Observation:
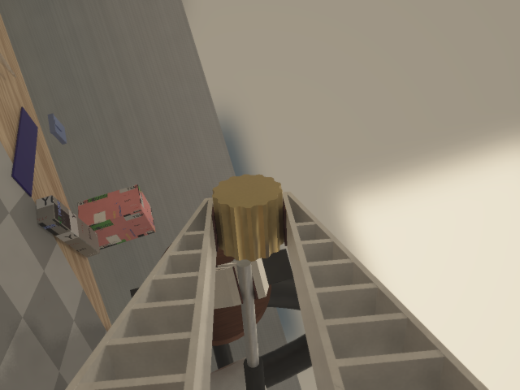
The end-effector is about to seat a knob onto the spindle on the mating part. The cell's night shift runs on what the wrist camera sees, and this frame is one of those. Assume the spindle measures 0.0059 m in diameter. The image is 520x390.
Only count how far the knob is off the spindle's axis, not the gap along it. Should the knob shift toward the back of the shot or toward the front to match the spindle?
Toward the back
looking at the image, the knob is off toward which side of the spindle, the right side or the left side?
the right side
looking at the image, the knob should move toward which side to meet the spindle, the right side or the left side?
the left side
